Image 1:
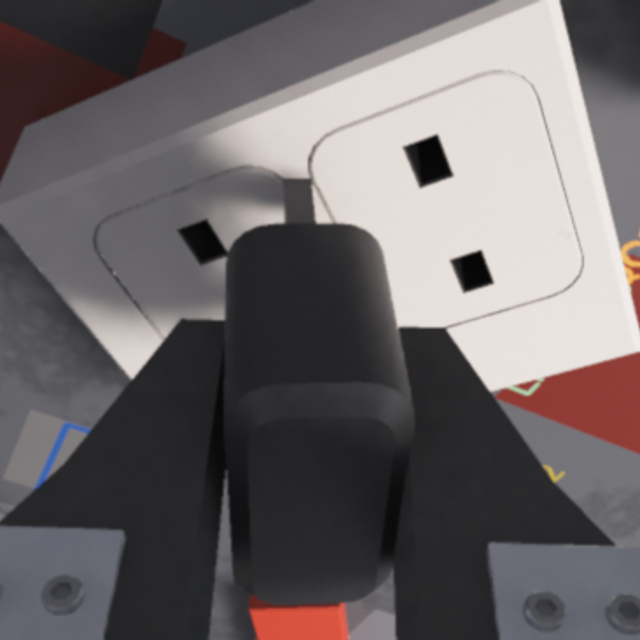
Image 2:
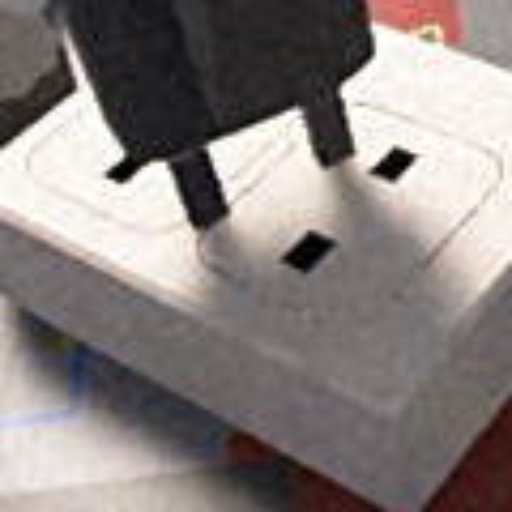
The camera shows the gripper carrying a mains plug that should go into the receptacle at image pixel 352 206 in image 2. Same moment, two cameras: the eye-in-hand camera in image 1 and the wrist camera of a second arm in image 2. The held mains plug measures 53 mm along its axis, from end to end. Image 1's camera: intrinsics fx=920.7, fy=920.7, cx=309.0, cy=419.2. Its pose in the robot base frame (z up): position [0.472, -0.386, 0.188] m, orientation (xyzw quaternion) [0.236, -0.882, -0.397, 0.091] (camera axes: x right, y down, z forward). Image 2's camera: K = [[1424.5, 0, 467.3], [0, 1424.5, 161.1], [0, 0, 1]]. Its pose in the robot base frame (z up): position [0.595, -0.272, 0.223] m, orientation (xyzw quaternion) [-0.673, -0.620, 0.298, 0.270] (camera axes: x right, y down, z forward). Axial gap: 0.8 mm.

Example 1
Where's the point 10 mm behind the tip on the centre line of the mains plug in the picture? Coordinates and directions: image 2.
(258, 138)
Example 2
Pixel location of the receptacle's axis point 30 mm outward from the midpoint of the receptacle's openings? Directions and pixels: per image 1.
(219, 427)
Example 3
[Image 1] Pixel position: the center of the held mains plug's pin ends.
(296, 256)
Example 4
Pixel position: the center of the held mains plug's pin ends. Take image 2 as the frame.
(273, 187)
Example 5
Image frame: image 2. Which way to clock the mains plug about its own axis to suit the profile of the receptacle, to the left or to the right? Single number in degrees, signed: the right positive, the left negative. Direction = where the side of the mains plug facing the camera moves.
25
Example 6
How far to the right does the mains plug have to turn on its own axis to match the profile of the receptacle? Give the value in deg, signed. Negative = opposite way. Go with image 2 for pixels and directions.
25
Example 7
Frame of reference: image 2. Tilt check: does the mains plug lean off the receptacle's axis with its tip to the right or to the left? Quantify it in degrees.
4° right
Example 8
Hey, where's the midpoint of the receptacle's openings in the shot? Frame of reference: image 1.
(235, 292)
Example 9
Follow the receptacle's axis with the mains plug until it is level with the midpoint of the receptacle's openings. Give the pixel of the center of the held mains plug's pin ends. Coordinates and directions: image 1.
(296, 252)
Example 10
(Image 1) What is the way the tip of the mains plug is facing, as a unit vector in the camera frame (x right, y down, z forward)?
[-0.06, -0.72, 0.70]
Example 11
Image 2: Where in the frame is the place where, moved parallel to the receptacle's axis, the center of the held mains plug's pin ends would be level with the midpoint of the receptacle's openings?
(274, 191)
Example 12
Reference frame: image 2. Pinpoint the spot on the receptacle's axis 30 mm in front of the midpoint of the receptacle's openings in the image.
(326, 53)
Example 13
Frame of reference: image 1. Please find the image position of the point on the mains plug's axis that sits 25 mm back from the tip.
(304, 362)
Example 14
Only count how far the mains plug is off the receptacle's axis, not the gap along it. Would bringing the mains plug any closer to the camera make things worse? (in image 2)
No
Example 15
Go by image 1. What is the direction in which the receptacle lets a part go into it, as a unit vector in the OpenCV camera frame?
[0.03, -0.74, 0.67]
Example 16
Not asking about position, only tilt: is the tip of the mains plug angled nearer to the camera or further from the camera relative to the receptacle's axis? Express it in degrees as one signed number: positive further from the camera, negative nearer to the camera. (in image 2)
-4
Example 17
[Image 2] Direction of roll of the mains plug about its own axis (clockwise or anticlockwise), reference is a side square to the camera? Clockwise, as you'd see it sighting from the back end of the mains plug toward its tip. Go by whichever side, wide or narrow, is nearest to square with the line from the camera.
Anticlockwise
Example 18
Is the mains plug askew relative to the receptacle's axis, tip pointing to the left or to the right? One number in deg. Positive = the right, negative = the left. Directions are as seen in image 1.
-5
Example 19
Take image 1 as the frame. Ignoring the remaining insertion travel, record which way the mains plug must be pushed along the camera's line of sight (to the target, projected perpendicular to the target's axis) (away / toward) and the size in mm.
Away, 9.4 mm
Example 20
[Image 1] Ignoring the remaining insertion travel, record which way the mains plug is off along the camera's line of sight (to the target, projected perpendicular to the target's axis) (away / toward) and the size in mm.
Toward, 9.4 mm
